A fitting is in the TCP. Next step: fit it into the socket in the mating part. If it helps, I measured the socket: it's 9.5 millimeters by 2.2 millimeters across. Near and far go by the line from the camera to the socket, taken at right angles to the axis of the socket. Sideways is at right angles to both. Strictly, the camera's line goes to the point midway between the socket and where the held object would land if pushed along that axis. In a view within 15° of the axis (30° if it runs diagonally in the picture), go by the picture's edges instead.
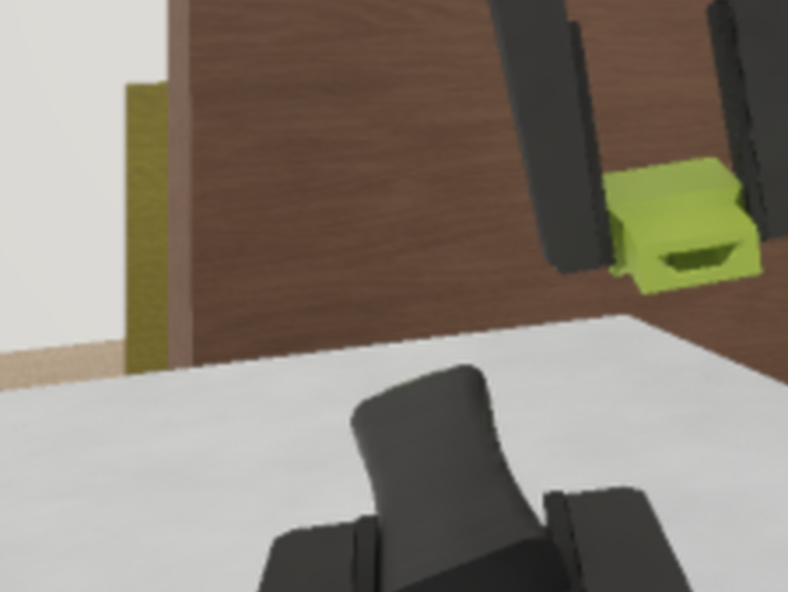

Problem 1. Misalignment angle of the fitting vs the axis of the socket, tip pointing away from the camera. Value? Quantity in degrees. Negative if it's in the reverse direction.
4
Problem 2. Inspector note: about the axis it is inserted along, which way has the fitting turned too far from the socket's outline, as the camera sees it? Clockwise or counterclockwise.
counterclockwise
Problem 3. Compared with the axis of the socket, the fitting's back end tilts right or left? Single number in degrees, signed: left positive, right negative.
-5
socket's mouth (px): (700,260)
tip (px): (413,383)
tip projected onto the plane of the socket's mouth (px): (409,337)
